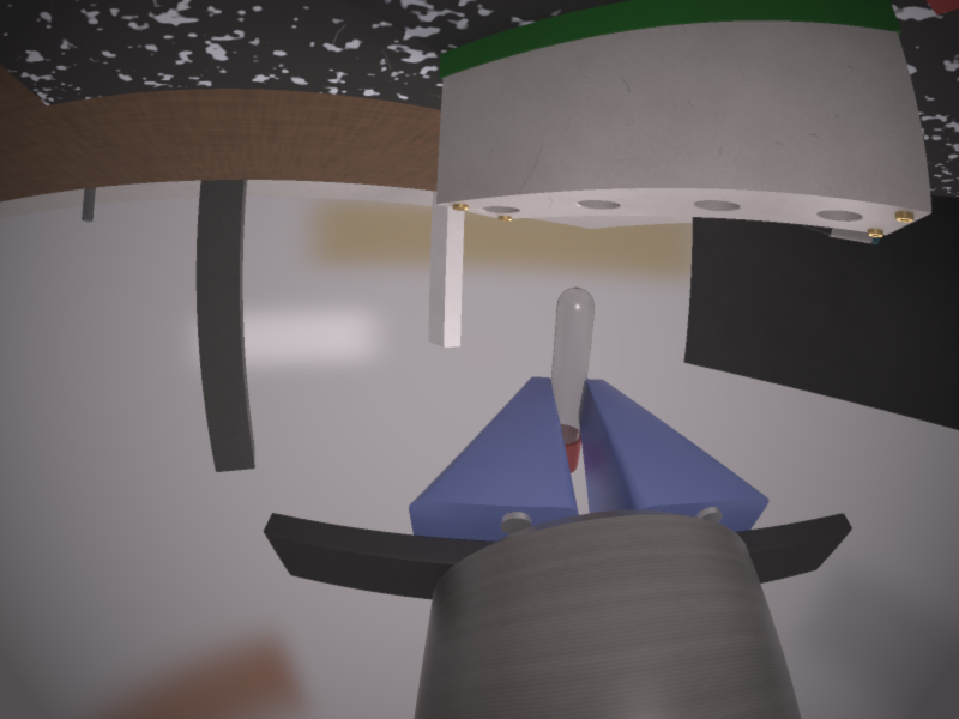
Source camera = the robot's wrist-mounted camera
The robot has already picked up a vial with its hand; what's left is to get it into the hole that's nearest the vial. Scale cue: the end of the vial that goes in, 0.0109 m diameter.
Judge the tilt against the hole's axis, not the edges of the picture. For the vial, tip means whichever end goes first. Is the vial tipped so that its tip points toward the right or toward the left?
Its tip points toward the right.
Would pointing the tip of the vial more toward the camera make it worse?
Yes
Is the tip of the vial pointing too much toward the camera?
Yes
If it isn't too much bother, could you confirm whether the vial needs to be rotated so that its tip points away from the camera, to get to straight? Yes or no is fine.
Yes
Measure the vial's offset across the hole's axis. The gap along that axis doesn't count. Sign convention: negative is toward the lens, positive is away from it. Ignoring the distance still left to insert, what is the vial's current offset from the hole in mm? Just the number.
-7.8
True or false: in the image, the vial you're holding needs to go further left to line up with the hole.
False
